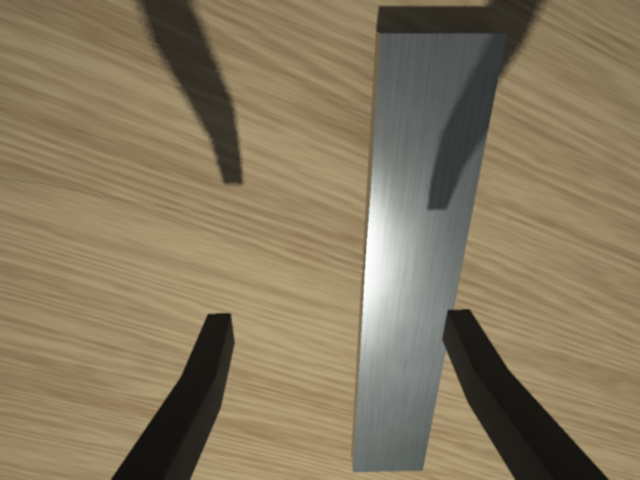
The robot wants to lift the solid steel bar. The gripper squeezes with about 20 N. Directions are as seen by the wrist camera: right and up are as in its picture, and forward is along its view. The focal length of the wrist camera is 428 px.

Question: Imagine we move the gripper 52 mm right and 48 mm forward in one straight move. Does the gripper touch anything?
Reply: No

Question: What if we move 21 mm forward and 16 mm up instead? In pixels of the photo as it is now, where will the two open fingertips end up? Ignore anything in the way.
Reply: (244, 277) and (429, 274)

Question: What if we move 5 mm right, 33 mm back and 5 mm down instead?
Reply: (226, 372) and (496, 367)

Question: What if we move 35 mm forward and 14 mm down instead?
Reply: (250, 344) and (421, 341)
